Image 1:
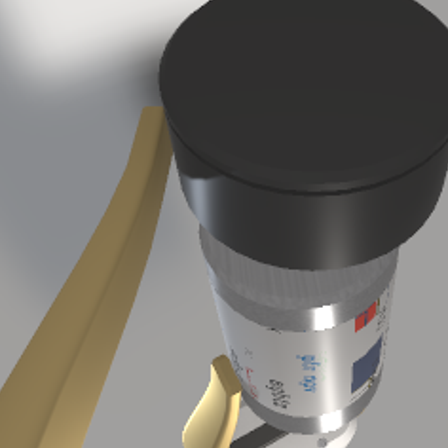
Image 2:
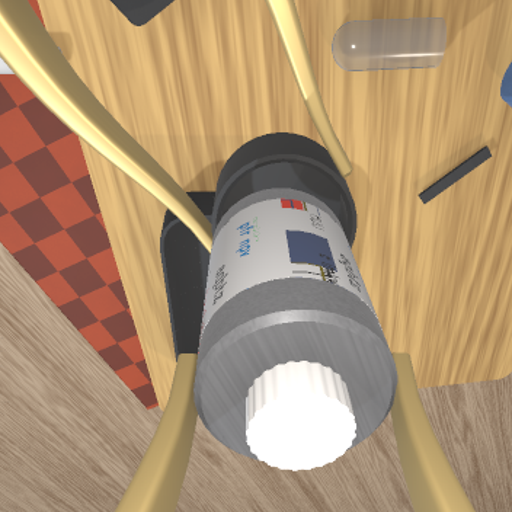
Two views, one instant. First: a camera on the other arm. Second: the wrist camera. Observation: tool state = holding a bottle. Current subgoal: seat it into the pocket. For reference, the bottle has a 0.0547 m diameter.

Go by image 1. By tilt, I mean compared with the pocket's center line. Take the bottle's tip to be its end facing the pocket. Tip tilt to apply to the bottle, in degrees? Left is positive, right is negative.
-2°
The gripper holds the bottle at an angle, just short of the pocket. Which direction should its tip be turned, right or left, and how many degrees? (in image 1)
Right, 2 degrees
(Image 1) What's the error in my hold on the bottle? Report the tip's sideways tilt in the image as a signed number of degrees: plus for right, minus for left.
-2°
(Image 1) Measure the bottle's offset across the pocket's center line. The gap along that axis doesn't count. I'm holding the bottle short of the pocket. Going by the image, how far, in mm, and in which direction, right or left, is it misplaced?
2.9 mm, left
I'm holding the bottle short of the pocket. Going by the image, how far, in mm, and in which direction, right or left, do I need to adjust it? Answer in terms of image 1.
2.9 mm, right
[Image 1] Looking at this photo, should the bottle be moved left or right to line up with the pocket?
It should be moved right.
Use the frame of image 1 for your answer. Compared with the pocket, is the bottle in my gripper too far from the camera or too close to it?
It's too close to the camera.
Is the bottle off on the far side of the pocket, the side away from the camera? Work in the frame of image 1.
No
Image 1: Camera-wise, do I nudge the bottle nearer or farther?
farther
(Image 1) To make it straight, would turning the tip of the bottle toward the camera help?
Yes
